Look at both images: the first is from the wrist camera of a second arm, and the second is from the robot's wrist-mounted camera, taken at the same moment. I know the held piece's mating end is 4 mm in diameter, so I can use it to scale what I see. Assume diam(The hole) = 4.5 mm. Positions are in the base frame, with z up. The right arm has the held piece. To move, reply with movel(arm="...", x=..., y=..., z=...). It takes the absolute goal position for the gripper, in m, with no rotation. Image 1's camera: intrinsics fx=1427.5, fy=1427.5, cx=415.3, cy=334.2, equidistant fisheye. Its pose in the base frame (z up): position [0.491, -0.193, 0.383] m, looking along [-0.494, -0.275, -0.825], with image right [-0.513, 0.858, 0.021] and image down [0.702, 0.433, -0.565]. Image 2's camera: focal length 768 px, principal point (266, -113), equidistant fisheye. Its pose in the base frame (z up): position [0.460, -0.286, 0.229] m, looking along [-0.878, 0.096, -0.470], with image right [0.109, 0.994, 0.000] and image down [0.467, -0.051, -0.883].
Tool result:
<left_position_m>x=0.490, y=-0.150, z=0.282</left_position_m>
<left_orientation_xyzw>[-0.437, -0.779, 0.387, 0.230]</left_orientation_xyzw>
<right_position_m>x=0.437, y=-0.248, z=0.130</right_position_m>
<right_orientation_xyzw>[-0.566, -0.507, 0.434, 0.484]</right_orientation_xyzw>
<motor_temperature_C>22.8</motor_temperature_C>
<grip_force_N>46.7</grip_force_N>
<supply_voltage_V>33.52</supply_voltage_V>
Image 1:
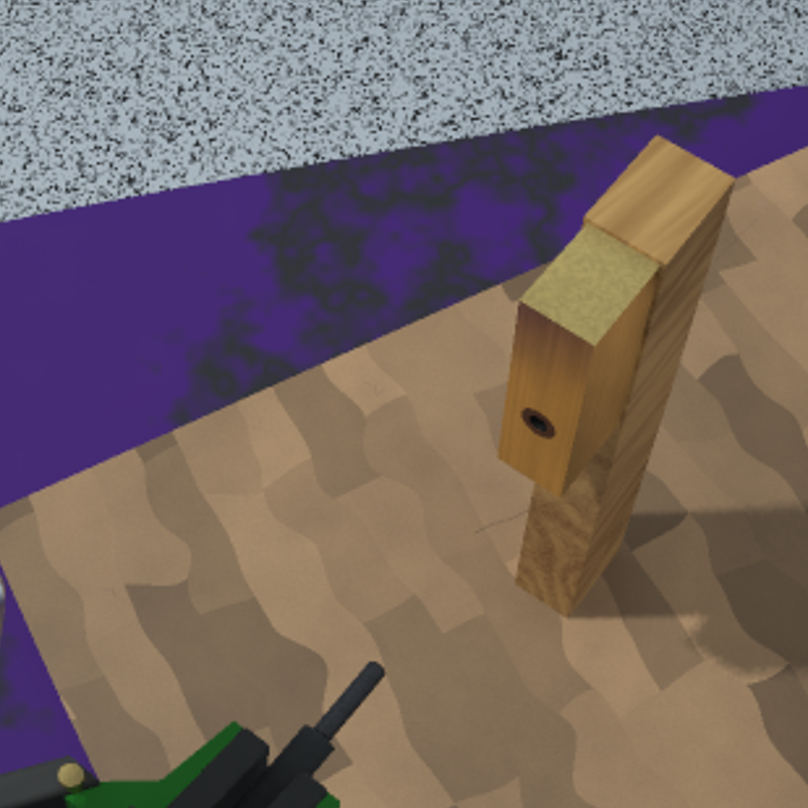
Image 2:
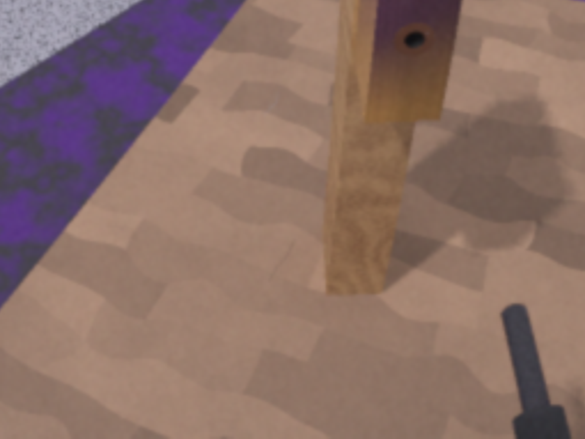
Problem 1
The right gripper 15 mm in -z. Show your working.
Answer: Now at x=0.437, y=-0.248, z=0.130
Move by x=0.000, y=0.000, z=-0.015
x: 0.437 + 0.000 = 0.437
y: -0.248 + 0.000 = -0.248
z: 0.130 - 0.015 = 0.115
So: movel(arm="right", x=0.437, y=-0.248, z=0.115)
